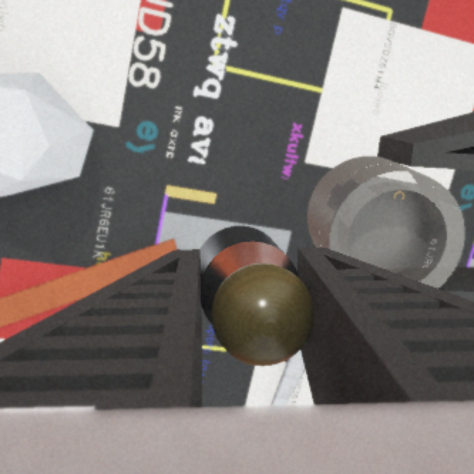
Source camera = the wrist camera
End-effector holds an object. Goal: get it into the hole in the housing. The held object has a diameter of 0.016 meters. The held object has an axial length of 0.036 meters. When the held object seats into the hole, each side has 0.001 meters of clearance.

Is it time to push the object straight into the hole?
Not yet. Tilt the object's tail end 2 deg left and 2 deg down in the image, pivoting on its leading end. Shift the object 28.5 mm right and 4.8 mm up in the image. Then guide it straight in.
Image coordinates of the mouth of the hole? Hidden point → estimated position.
[397, 240]
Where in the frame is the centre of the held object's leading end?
[238, 269]
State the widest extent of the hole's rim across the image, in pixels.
103 px
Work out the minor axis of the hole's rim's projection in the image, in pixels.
94 px
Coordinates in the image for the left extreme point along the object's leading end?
[196, 270]
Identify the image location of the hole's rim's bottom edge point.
[393, 288]
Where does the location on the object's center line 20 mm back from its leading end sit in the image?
[254, 298]
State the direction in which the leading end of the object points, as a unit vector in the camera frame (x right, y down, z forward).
[-0.10, -0.25, 0.96]
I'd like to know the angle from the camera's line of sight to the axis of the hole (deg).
21 deg
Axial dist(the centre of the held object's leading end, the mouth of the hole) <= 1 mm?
Yes
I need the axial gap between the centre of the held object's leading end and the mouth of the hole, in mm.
0.6 mm
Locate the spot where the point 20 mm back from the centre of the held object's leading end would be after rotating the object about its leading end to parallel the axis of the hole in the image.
[248, 304]
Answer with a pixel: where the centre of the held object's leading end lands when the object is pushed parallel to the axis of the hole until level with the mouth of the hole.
[238, 268]
